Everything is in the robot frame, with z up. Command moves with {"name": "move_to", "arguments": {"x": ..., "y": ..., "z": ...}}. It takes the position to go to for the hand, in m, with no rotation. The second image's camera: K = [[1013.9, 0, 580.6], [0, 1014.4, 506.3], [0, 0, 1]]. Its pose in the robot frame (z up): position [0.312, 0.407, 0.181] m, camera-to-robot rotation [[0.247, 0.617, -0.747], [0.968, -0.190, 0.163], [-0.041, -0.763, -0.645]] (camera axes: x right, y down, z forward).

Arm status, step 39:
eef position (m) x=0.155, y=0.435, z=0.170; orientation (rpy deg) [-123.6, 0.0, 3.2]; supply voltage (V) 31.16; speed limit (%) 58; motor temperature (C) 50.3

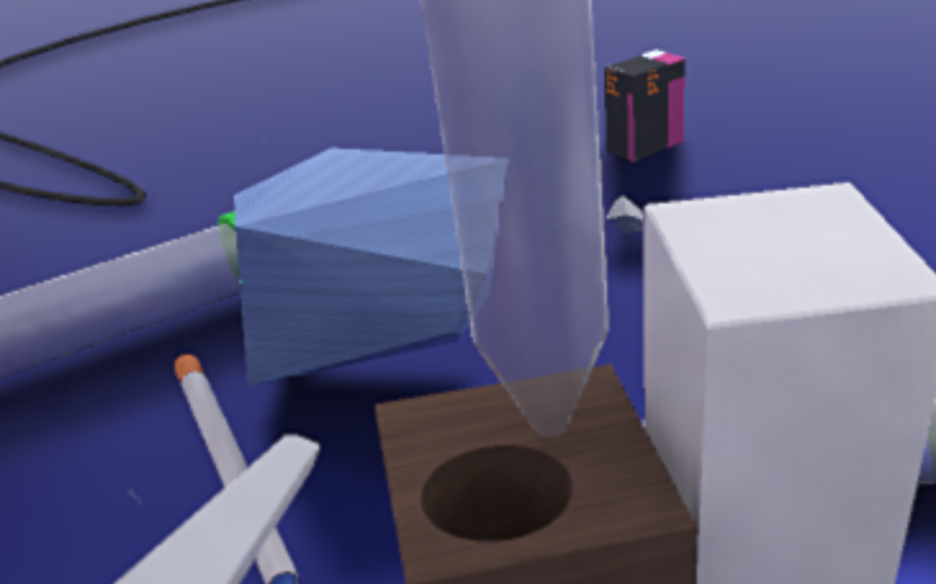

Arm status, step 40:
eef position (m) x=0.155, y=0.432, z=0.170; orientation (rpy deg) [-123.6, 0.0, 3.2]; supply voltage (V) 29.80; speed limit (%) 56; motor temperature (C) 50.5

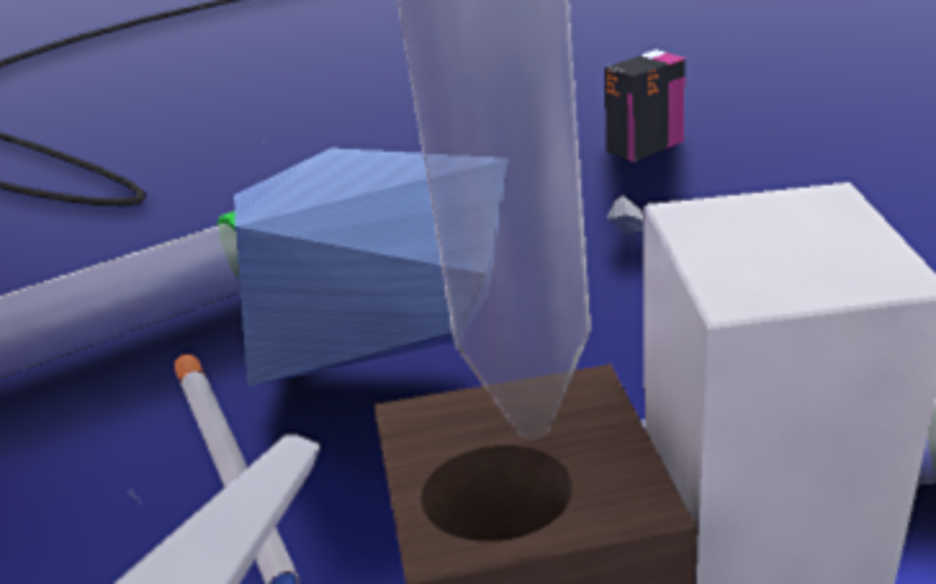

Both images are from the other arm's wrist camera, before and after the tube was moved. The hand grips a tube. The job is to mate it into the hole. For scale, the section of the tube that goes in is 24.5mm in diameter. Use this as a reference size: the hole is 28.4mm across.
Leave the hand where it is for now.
{"name": "move_to", "arguments": {"x": 0.155, "y": 0.432, "z": 0.170}}

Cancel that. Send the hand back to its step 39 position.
{"name": "move_to", "arguments": {"x": 0.155, "y": 0.435, "z": 0.170}}
